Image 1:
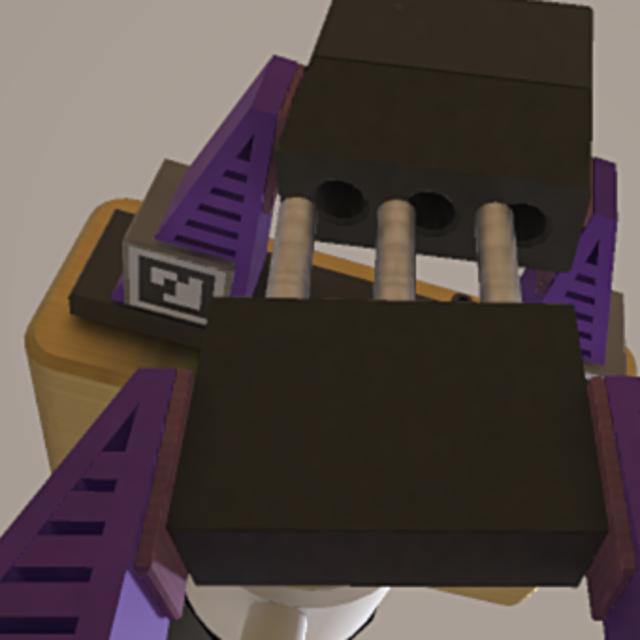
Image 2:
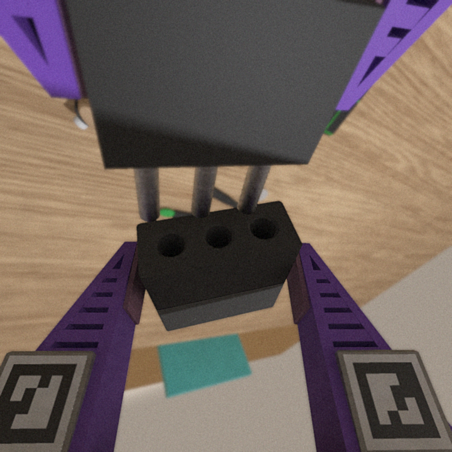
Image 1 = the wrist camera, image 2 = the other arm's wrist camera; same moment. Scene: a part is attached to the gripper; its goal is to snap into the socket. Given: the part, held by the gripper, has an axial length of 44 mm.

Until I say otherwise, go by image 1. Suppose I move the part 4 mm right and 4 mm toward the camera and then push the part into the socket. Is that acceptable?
No. That move goes the wrong way. Tilt the part's rear end 8° left, pivoting on its tip. Move the part 4 mm right and 4 mm away from the camera. Then push it straight in.
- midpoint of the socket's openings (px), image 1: [429, 215]
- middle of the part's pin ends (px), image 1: [396, 214]
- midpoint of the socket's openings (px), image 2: [218, 234]
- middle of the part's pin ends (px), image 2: [200, 210]
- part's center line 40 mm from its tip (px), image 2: [228, 9]
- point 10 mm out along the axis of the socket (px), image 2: [218, 209]
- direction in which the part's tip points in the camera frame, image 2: [-0.17, 0.62, 0.76]
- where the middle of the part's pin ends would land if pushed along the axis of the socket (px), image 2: [201, 223]
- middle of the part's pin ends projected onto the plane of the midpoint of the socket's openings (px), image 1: [402, 185]

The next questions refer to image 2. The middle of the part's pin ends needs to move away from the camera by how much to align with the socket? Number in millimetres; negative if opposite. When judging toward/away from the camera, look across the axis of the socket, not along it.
-4

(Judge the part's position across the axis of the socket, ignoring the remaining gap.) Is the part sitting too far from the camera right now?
Yes
